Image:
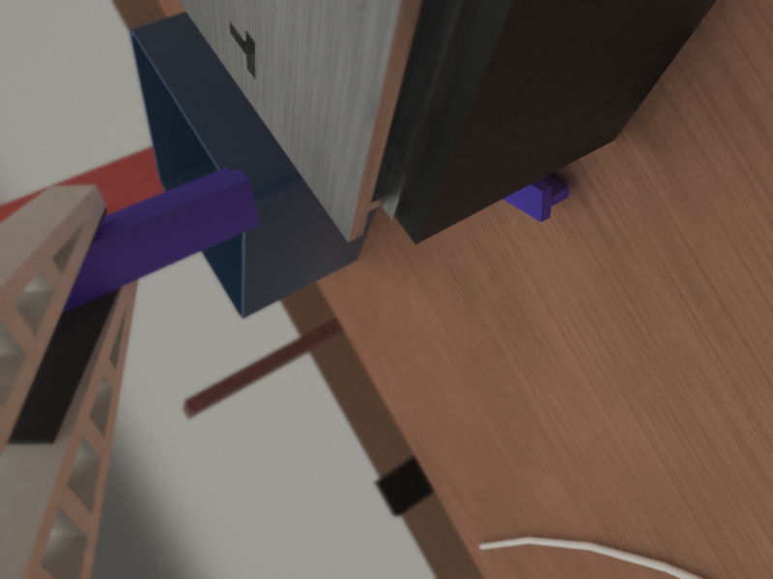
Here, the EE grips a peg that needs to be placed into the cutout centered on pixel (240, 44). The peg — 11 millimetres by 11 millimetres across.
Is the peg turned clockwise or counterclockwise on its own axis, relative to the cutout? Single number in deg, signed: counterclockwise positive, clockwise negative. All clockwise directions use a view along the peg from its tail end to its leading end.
+22
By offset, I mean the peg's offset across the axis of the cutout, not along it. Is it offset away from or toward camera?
Toward
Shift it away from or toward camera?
Away
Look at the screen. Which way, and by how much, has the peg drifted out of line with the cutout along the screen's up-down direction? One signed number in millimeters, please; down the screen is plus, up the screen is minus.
+25.5 mm
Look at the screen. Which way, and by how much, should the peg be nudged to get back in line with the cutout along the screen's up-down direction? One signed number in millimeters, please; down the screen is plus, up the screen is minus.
-25.5 mm
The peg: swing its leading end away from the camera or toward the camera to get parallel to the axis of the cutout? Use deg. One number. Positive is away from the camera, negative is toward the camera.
-1
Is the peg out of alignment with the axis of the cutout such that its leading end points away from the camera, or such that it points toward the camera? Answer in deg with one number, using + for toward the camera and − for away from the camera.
-1
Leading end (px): [241, 188]
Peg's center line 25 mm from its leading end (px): [112, 241]
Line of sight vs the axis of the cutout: 71°
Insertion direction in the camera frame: [0.82, -0.45, 0.36]
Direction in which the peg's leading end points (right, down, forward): [0.82, -0.43, 0.38]
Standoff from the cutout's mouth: 17.5 mm
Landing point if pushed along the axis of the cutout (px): [320, 153]
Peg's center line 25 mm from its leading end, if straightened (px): [113, 243]
